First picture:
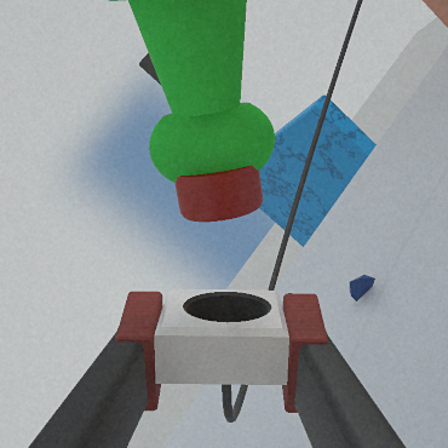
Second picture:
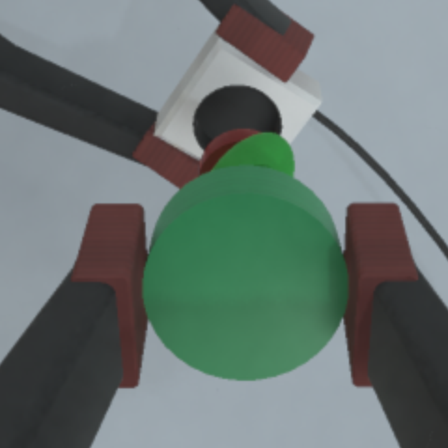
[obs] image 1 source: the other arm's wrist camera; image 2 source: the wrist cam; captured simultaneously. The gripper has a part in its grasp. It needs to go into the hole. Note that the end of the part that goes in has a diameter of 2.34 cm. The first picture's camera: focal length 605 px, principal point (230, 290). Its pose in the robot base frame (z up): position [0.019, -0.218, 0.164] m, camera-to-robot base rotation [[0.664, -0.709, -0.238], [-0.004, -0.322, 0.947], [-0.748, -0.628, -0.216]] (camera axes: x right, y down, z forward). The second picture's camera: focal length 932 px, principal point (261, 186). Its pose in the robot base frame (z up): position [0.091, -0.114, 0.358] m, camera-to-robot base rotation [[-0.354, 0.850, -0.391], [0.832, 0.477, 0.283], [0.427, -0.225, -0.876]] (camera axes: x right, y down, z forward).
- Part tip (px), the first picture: (222, 208)
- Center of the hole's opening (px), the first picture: (227, 305)
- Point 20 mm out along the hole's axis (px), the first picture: (228, 239)
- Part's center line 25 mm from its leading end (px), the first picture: (207, 117)
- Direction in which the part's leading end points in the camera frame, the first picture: [0.14, 0.90, 0.40]
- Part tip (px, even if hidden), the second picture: (243, 170)
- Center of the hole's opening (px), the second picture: (237, 126)
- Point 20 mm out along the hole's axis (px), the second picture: (236, 158)
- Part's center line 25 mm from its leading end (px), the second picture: (244, 203)
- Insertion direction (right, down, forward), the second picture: [-0.01, -0.50, 0.87]
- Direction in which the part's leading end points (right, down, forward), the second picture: [-0.02, -0.33, 0.94]
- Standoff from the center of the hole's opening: 0.0285 m
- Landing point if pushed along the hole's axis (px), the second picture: (244, 123)
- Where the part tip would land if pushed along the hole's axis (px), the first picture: (221, 304)

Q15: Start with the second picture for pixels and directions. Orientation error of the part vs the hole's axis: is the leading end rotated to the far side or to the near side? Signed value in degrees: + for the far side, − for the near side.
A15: 11

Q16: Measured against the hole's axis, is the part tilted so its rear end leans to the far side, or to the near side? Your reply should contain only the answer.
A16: Near side

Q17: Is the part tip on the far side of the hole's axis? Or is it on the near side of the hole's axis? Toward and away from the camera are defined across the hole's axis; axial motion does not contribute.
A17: Near side

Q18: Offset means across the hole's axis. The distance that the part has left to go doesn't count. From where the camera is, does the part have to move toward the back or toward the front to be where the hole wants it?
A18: back

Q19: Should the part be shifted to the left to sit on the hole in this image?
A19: Yes

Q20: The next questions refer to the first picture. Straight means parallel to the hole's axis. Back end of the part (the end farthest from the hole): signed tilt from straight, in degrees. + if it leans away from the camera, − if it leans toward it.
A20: -5°

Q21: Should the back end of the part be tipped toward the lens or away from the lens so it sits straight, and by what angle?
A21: Away from the lens, 5°

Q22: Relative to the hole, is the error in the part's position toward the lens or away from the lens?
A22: Away from the lens

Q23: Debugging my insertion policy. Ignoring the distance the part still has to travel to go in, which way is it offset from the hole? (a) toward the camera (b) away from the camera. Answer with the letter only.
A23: b
